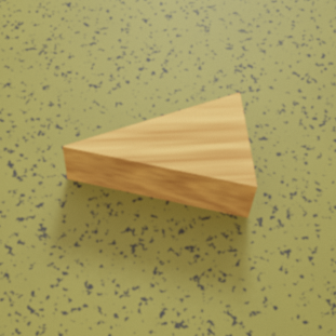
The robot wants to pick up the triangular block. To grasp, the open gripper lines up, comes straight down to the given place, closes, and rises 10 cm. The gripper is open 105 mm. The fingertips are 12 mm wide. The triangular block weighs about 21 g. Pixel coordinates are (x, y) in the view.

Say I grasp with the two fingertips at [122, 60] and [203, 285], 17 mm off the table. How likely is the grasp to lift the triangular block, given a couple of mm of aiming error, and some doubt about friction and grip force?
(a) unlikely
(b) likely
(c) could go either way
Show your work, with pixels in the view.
Way in: clear.
The fingers overlap it by 6 mm from their tips.
Width at the pads: 26 mm
Once gripped, the pads press on it about 15° from head-on.
Weight: about 21 g
Center of mass: [184, 157], 11 mm horizontally from the middle of where it's gripped
The pads can hold that.
Answer: b
